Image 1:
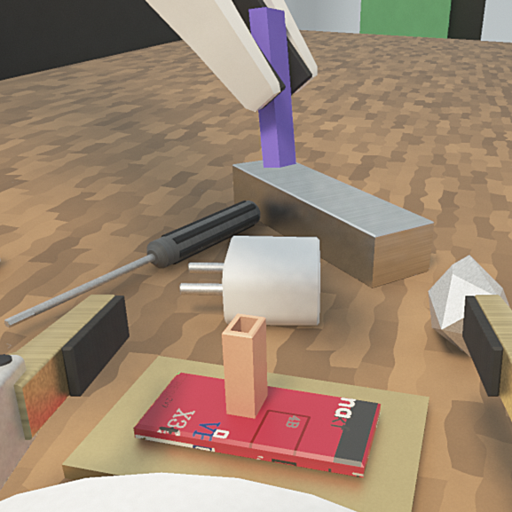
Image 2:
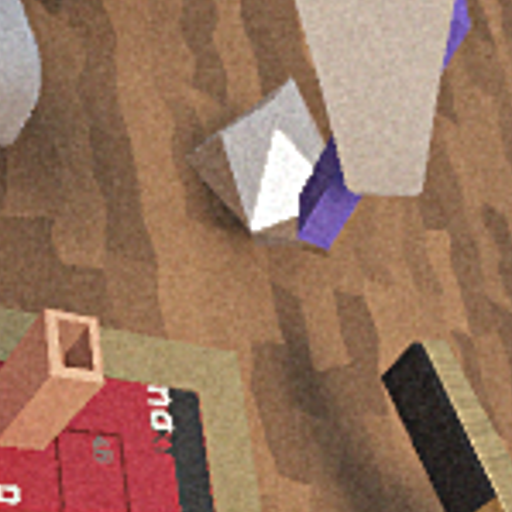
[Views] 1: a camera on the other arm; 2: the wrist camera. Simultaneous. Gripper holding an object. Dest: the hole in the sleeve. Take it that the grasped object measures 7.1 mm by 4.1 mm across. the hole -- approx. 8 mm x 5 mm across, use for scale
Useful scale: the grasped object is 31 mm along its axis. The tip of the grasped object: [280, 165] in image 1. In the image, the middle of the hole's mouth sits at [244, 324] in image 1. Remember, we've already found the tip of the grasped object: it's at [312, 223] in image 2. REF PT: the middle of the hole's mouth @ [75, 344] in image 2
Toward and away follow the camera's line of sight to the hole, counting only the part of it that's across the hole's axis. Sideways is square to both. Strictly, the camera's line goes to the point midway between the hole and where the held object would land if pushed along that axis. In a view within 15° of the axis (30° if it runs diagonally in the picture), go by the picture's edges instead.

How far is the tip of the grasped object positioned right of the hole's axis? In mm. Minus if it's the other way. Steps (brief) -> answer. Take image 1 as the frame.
Lower end at [280, 165], hole at [244, 324]
Gap along the axis ≈ 44.6 mm
Pushed straight in, it lands at [281, 339]
Its miss has a component of 37.1 px right
Scale that way ≈ 3.9 px/mm
Offset = 37.1 / 3.9 = 9.5 mm
So: 9.5
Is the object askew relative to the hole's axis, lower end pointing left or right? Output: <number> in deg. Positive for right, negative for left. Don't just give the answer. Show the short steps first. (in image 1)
Lower end at [280, 165]
30 mm back along its center line: [267, 17]
If it were straight, that would be at [278, 16]
The difference has a component of 10.4 px left
At about 4.98 px/mm, that's 10.4 / 4.98 = 2.1 mm
Its top leans asin(2.1 / 30) = 4° that way, so its lower end points right
So: 4
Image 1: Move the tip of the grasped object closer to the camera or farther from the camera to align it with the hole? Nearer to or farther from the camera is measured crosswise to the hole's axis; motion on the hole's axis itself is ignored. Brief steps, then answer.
Image 1: lower end at [280, 165], hole at [244, 324]
Image 2: lower end at [312, 223], hole at [75, 344]
Let g be the gap along the axis, d the offset away from image 1's camera, and s the offset to the right in image 1
s ≈ 9.5 mm
In image 1 it looks 34.7 mm out along the axis: 0.87 g + 0.49 d - 0.02 s = 34.7
In image 2 it looks 12.1 mm across the axis (right is positive): -0.82 d + 0.57 s = 12.1
Solving: g = 44.7 mm, d = -8.2 mm
So: farther
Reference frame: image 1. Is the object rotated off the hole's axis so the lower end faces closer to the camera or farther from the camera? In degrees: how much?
closer, 10°
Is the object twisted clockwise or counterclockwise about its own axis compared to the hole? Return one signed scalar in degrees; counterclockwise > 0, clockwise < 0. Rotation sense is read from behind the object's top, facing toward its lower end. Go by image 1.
-13
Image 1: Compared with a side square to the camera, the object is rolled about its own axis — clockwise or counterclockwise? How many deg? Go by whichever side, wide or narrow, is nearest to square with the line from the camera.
clockwise, 31°
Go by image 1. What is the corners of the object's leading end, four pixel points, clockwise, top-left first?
[263, 167], [280, 164], [296, 163], [279, 167]
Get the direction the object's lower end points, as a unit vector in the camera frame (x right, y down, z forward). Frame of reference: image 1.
[0.05, 0.95, 0.32]
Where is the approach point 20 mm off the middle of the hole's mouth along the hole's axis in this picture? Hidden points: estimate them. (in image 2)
[132, 274]
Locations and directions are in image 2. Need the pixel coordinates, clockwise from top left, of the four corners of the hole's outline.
[56, 317], [89, 324], [94, 371], [61, 366]
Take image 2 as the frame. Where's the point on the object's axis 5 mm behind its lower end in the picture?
[330, 193]
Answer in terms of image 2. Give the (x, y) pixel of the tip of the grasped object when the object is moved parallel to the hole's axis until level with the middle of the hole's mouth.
[151, 384]
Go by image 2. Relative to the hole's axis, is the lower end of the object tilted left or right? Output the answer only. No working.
right
